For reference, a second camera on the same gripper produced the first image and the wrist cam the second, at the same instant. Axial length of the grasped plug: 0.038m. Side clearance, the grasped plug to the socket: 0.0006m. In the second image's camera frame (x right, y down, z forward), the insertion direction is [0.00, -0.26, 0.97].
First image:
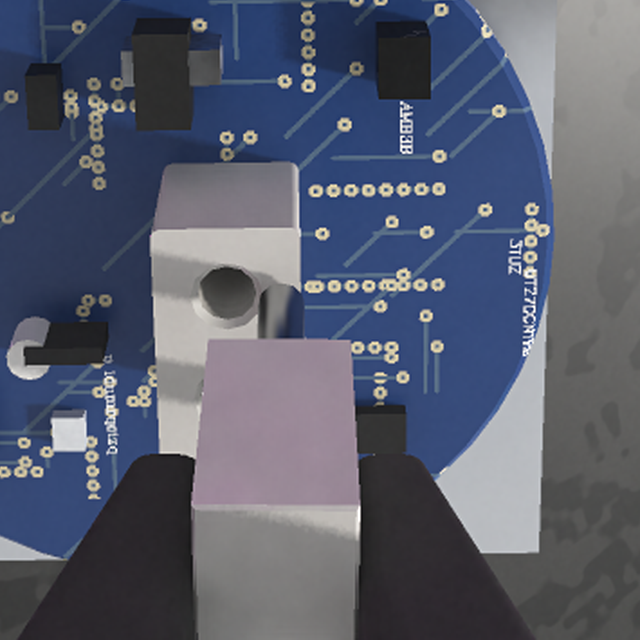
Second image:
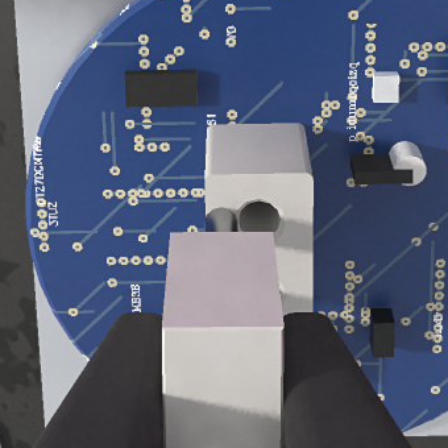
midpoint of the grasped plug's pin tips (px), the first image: (281, 353)
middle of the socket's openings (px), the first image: (228, 348)
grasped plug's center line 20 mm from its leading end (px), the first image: (279, 483)
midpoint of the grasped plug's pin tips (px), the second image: (221, 261)
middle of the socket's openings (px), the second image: (259, 259)
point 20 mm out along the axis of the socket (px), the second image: (264, 347)
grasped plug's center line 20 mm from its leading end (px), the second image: (222, 339)
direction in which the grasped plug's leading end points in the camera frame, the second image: [-0.01, -0.19, 0.98]
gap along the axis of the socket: 0.7 mm
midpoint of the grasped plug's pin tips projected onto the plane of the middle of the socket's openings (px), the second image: (221, 258)
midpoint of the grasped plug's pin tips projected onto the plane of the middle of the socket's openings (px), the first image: (281, 349)

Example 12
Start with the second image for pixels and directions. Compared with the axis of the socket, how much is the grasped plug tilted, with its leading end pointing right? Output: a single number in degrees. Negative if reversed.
-1

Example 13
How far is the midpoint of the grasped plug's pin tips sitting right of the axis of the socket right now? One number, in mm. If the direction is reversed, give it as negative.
-5.6

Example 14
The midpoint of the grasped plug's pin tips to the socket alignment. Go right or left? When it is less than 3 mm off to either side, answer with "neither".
right

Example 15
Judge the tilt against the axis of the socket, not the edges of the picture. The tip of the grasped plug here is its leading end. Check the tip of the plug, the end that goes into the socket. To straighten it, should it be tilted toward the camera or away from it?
Toward the camera

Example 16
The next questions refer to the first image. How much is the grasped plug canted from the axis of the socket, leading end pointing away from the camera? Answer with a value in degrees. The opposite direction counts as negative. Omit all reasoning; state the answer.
-4

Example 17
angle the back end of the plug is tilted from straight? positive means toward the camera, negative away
-4°

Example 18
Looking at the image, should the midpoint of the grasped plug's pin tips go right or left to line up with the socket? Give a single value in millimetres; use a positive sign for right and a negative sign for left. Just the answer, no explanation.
-5.6

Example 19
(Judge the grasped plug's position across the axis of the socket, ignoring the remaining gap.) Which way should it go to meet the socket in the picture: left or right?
Left
